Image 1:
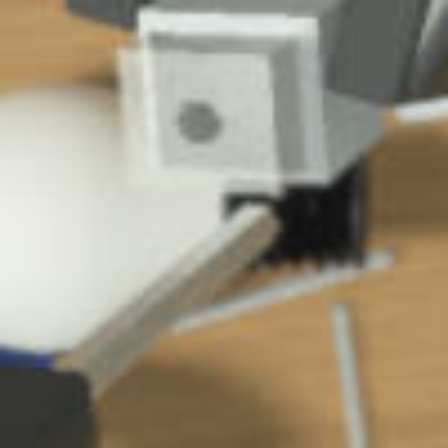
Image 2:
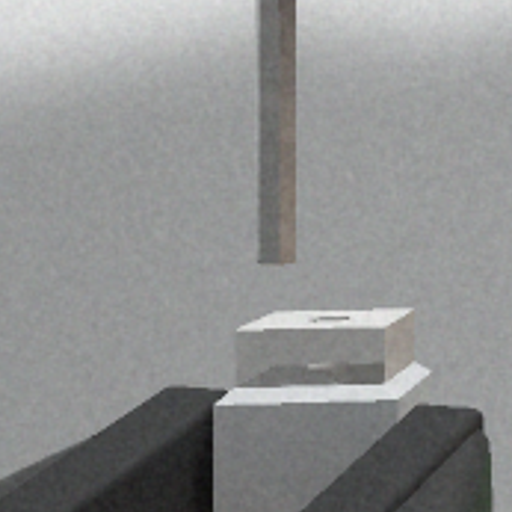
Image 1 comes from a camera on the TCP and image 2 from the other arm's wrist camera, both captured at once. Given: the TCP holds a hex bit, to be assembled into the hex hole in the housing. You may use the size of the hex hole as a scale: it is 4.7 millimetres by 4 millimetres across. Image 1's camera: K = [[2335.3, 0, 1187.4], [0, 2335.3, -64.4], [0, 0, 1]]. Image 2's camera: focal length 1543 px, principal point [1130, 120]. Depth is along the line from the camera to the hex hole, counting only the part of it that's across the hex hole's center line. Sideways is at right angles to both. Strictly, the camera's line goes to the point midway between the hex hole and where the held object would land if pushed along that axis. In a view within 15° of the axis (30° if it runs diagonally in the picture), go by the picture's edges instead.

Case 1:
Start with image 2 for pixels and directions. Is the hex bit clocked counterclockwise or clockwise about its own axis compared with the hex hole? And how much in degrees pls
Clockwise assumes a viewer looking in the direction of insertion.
5° clockwise

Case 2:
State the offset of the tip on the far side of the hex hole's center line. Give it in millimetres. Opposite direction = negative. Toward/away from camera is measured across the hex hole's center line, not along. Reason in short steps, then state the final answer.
Image 2: tip at [275, 263], hex hole at [329, 319]
Image 1: tip at [258, 223], hex hole at [198, 122]
Let g be the gap along the axis, d the offset away from image 2's camera, and s the offset to the right in image 2
s ≈ -5.1 mm
In image 2 it looks 6.4 mm out along the axis: 0.99 g + 0.13 d = 6.4
In image 1 it looks 10.5 mm across the axis (down is positive): 0.93 d - 0.37 s = 10.5
Solving: g = 5.2 mm, d = 9.3 mm
Answer: 9.3
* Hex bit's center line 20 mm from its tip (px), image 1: [156, 310]
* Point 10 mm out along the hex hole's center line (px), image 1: [147, 159]
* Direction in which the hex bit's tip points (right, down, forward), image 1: [0.03, -0.24, 0.97]
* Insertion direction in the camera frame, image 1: [0.04, -0.24, 0.97]
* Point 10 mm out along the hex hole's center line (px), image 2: [329, 225]
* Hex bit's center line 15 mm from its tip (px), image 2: [275, 127]
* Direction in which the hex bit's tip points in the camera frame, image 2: [-0.01, 1.00, 0.02]
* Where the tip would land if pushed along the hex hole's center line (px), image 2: [275, 310]
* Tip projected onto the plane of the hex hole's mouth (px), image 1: [283, 202]
